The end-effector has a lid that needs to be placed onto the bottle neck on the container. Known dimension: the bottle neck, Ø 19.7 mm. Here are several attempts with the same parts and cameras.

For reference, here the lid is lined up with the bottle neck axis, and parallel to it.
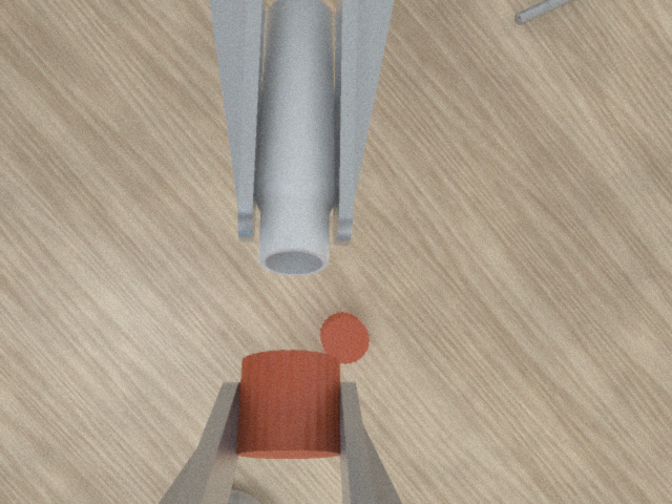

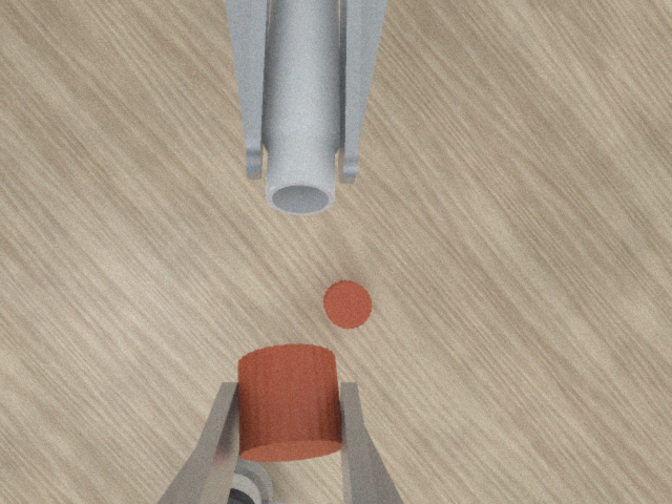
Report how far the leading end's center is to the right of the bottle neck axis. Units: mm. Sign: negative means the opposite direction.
-3

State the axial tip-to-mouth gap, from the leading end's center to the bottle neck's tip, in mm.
45

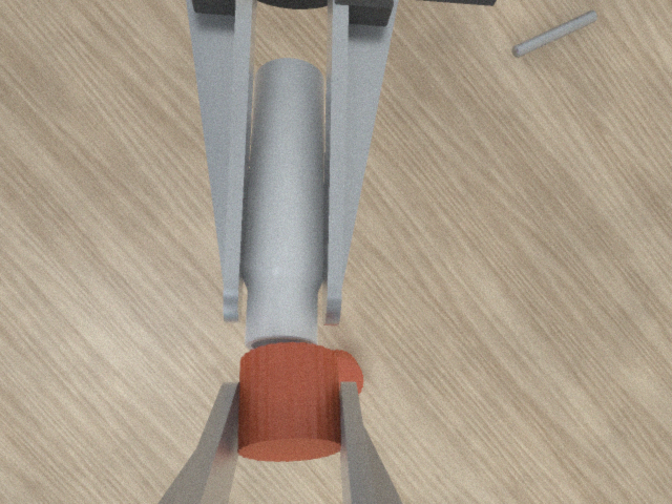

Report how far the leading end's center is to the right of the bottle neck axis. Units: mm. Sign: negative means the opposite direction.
2

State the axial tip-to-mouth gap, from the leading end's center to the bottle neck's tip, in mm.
5

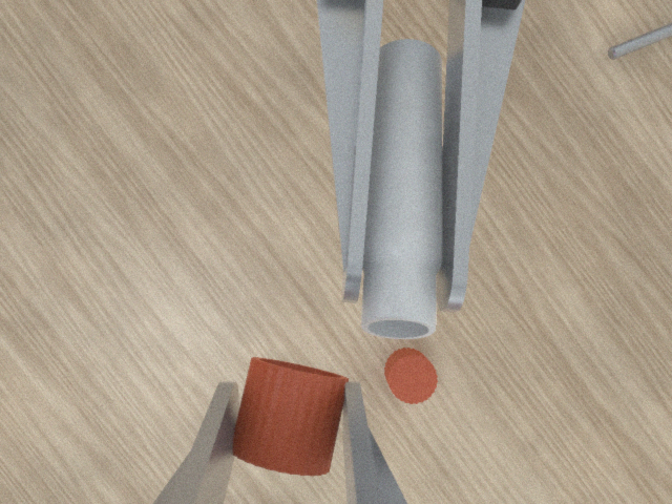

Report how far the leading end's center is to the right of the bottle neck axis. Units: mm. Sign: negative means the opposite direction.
-24

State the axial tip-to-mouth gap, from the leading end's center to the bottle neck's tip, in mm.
12

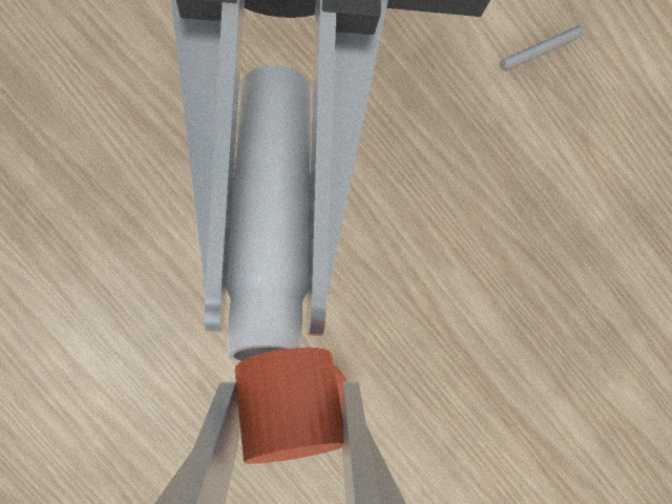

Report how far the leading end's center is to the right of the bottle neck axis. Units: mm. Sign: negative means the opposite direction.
5

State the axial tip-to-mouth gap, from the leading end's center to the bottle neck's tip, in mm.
2

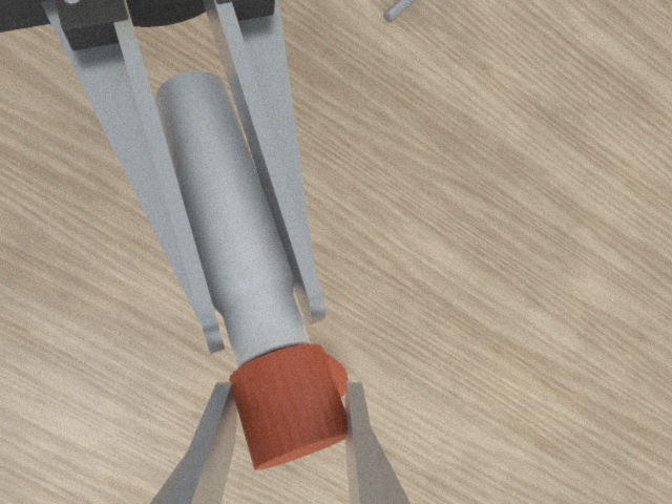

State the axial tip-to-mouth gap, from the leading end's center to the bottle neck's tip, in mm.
1

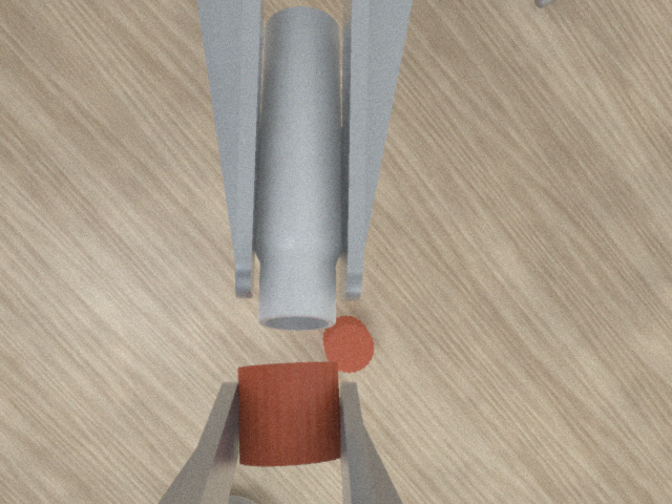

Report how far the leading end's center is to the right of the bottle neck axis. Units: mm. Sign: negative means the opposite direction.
-2

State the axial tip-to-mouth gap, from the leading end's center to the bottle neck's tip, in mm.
10

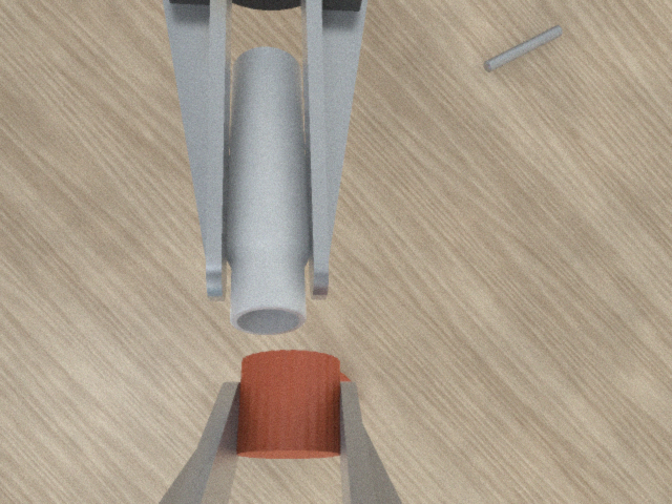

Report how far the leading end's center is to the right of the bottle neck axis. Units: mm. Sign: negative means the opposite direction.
6

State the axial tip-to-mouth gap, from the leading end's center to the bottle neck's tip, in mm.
10
